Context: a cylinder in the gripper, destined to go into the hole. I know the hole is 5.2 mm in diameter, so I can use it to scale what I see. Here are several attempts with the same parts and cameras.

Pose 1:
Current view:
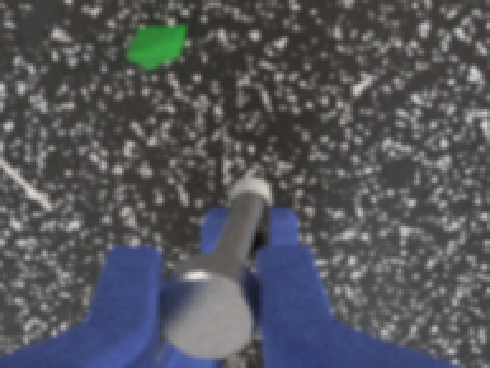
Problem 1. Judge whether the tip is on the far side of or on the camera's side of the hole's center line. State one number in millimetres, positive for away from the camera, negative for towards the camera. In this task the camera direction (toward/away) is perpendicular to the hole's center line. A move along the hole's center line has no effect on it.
-10.6
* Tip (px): (249, 203)
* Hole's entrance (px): (247, 240)

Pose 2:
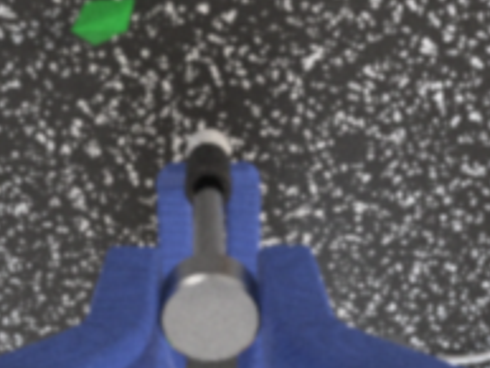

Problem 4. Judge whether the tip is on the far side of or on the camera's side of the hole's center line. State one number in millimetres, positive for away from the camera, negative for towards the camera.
0.2

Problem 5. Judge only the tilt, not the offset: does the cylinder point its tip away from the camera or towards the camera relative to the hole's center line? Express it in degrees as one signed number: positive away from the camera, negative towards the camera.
0
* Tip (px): (208, 201)
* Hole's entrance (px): (208, 190)

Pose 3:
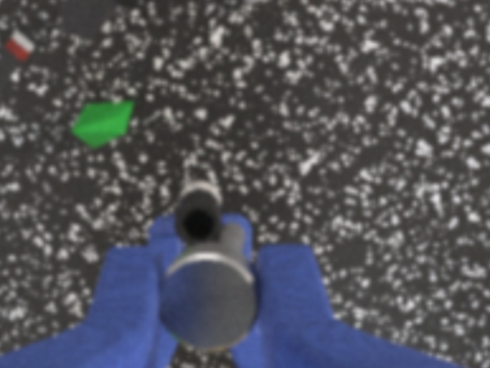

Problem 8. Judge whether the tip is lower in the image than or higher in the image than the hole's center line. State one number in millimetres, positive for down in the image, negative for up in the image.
0.6

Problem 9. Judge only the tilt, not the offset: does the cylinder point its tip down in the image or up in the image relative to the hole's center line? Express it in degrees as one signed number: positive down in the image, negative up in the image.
1
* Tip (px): (231, 235)
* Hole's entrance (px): (198, 225)

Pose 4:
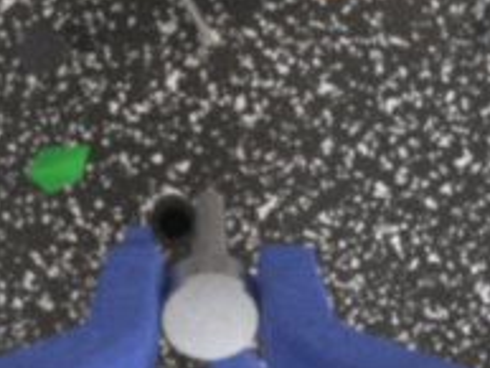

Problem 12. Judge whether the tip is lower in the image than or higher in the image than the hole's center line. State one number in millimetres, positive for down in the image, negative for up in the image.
-3.5

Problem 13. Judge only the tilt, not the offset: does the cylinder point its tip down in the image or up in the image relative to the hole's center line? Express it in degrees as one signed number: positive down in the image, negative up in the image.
-17
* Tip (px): (209, 202)
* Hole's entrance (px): (174, 223)
